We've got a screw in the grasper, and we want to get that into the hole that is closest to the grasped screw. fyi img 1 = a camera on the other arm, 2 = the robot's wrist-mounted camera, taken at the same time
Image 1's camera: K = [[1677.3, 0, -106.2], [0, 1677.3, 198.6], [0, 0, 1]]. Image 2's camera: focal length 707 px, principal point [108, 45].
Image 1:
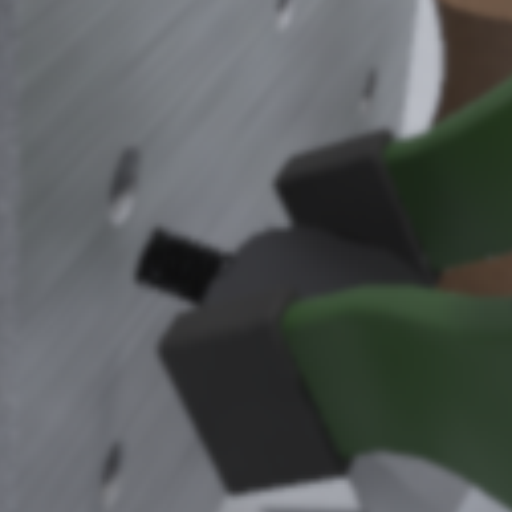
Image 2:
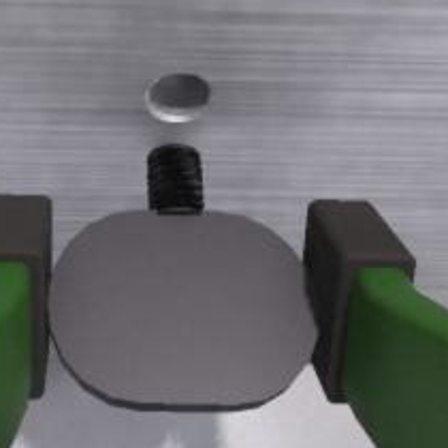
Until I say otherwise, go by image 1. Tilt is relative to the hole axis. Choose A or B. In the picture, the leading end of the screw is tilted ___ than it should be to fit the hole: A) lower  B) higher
B
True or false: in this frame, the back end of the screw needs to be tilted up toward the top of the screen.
True
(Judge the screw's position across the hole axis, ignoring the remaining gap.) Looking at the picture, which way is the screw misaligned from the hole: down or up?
Down
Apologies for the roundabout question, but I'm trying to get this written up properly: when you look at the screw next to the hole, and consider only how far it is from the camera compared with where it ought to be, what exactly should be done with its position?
Move it closer to the camera
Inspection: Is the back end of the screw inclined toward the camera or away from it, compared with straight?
The back end is inclined 4.2° away from the camera.
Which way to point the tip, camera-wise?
Away from the camera.
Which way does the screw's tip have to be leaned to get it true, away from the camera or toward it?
Away
